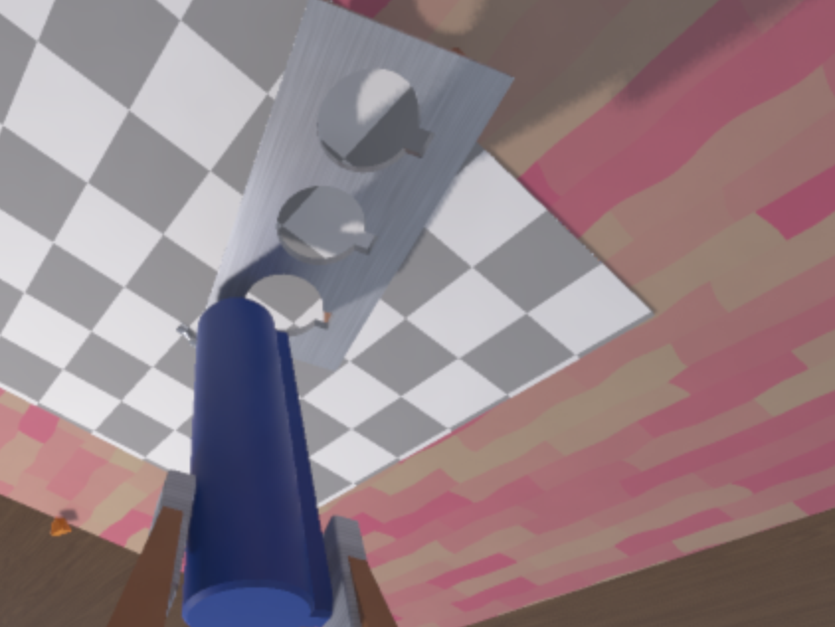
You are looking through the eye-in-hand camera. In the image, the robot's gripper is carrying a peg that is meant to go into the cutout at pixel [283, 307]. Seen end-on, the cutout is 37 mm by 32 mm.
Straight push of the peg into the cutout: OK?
No. Swing the peg's rear end 9° left and 2° to the far side, pivoting on its tip. Move the peg 17.8 mm right and 8.0 mm to the near side. Then guide it straight in.
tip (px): (236, 327)
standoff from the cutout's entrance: 8.0 mm
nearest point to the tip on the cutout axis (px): (282, 319)
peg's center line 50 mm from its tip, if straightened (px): (216, 421)
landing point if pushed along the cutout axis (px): (238, 315)
